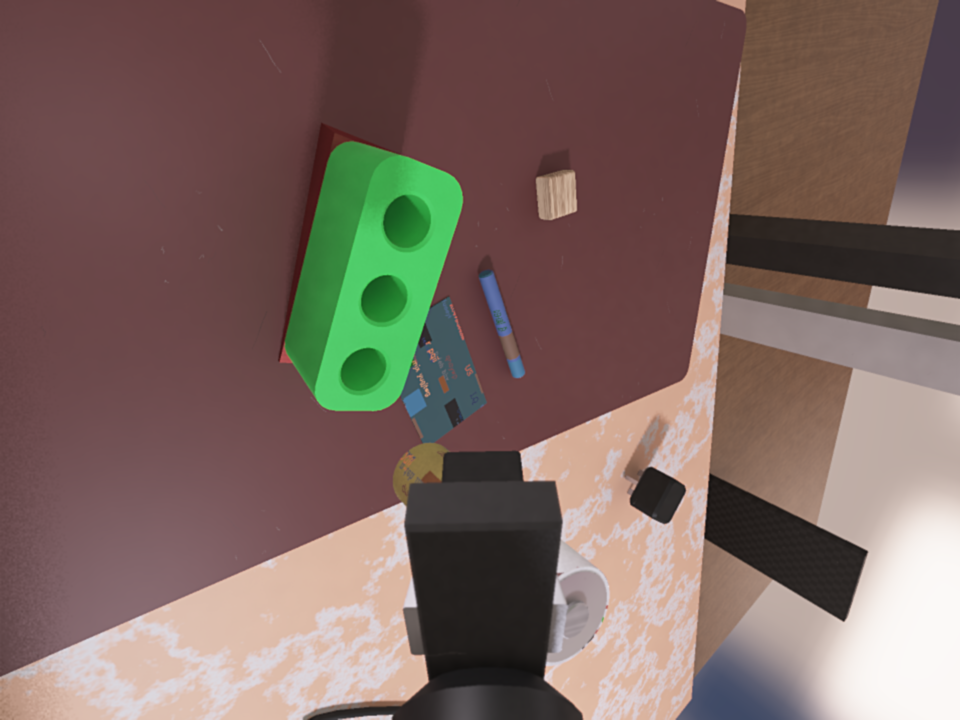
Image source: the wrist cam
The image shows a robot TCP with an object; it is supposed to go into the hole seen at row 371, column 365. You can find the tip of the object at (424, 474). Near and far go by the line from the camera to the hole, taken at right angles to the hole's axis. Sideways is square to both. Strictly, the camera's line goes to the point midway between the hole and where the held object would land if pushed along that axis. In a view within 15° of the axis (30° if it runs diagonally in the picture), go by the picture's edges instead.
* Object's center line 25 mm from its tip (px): (461, 510)
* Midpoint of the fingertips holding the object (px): (483, 511)
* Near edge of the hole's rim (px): (352, 355)
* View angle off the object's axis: 34°
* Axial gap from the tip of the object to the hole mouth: 76.6 mm
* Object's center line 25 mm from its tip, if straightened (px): (466, 527)
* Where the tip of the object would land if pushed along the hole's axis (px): (338, 366)

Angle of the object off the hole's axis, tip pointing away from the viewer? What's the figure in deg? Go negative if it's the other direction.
15

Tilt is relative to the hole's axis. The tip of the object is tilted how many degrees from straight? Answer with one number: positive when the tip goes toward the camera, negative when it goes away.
-15°

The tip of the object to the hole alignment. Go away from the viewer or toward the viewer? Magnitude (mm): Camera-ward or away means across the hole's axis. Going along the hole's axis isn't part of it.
10.6 mm away

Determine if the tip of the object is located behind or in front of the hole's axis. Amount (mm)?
10.6 mm in front
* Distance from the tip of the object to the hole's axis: 13.1 mm
